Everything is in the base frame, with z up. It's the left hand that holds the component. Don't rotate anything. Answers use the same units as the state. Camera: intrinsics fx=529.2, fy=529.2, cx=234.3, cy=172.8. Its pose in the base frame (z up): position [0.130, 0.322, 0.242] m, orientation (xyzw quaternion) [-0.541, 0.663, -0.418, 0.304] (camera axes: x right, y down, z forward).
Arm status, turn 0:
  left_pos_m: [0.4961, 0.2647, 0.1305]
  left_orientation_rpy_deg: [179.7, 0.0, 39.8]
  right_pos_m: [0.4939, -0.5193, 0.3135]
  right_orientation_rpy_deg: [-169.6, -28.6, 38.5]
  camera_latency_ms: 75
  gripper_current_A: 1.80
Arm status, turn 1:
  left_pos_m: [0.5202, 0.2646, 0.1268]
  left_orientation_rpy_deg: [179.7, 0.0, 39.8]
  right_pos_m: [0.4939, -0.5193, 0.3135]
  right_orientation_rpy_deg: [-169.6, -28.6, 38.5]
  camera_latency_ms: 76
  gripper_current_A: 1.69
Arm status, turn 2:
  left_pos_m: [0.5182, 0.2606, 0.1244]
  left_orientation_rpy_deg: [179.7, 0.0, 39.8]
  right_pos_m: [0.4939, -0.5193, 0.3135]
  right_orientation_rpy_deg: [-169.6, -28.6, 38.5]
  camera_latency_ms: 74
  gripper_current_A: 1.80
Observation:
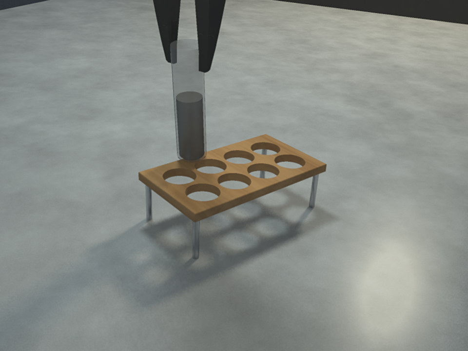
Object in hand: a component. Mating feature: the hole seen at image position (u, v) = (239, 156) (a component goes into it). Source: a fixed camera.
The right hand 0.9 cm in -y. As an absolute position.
[0.4939, -0.5283, 0.3135]
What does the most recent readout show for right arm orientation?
[-169.6, -28.6, 38.5]
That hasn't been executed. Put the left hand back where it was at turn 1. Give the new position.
[0.5202, 0.2646, 0.1268]
